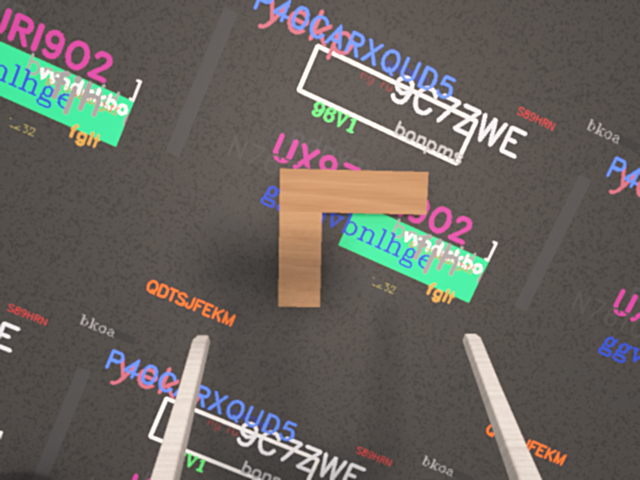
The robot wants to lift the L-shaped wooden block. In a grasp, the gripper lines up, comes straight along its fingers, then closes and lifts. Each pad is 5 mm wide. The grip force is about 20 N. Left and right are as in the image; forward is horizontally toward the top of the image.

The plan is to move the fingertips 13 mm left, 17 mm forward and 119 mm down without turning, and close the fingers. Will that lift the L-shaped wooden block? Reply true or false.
true

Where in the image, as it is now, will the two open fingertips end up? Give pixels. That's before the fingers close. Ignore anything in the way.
[234, 249] and [372, 248]

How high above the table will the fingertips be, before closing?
7 mm
